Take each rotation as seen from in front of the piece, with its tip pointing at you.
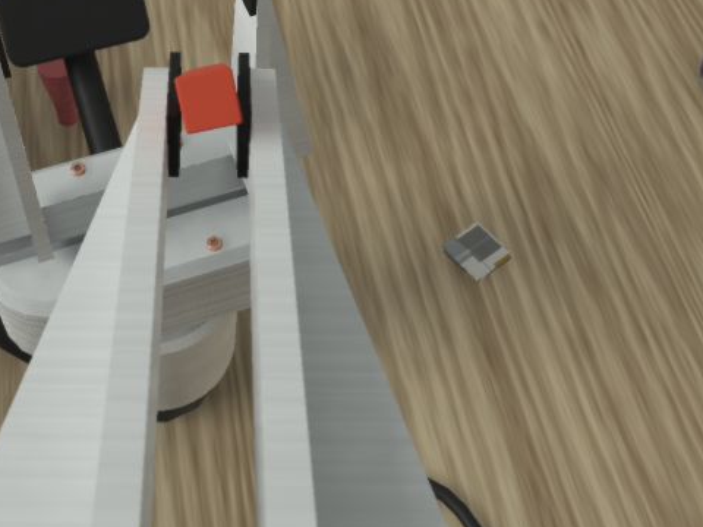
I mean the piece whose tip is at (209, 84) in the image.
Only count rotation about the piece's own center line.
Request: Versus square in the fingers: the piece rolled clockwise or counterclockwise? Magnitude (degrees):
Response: Clockwise, 12°
